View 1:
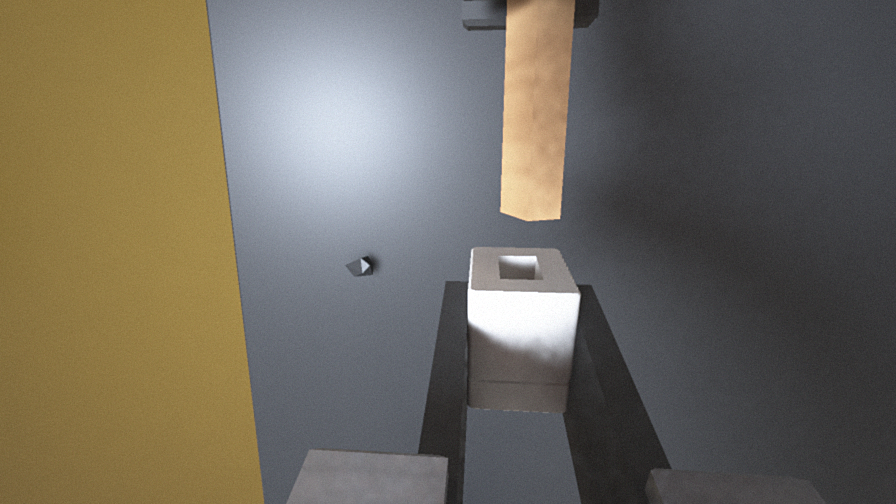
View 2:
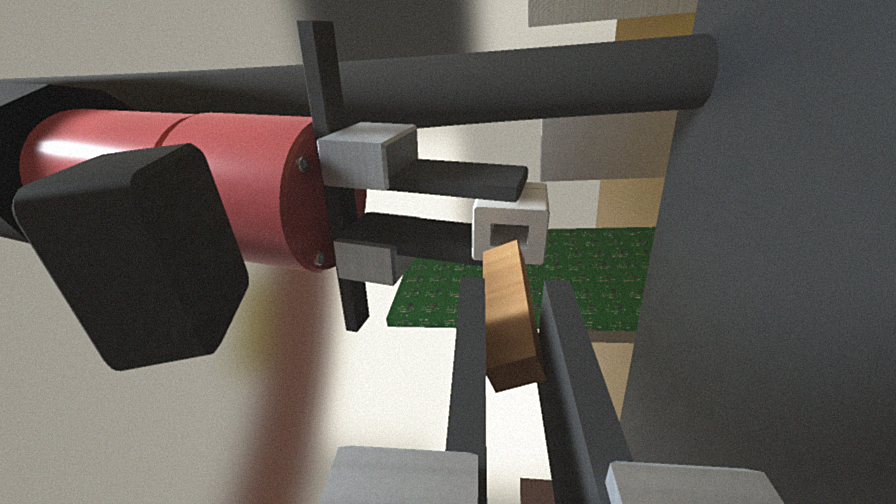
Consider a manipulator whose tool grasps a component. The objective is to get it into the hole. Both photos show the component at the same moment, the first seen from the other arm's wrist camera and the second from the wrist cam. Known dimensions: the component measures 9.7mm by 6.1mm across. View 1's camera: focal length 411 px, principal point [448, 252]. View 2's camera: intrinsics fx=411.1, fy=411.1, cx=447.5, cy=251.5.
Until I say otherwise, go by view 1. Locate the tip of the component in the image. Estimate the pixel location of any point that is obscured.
[528, 215]
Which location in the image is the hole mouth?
[519, 267]
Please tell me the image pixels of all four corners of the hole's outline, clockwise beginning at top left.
[497, 255], [536, 256], [543, 280], [500, 279]
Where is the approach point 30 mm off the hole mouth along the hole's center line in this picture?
[529, 92]
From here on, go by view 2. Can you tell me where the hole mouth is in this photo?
[509, 236]
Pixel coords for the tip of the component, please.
[503, 255]
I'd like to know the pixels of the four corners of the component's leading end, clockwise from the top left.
[482, 252], [516, 239], [524, 258], [491, 269]
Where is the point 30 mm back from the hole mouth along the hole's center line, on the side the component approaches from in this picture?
[503, 291]
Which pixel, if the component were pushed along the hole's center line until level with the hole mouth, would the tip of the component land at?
[505, 239]
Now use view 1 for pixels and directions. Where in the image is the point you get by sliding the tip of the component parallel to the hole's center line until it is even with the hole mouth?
[525, 269]
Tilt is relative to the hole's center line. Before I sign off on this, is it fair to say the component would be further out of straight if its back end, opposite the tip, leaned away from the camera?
Yes
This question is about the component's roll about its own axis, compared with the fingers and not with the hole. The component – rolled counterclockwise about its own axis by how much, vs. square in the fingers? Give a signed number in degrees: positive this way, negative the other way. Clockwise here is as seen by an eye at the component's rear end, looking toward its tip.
24
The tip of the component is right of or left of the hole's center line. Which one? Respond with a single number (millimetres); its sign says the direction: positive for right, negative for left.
1
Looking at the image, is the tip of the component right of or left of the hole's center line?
right
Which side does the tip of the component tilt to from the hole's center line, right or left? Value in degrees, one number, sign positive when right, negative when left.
1
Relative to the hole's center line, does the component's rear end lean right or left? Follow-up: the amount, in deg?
left, 1°
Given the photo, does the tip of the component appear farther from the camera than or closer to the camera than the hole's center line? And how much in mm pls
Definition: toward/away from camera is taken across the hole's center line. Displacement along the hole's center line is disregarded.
closer, 1 mm
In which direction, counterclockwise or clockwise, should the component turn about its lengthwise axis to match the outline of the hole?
clockwise
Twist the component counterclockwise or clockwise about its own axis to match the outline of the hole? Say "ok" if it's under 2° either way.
clockwise
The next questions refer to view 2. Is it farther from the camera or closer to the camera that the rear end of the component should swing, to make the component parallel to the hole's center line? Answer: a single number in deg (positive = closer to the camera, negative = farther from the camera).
0
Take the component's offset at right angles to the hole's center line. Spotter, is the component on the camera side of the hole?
No
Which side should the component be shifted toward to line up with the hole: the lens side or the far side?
the lens side
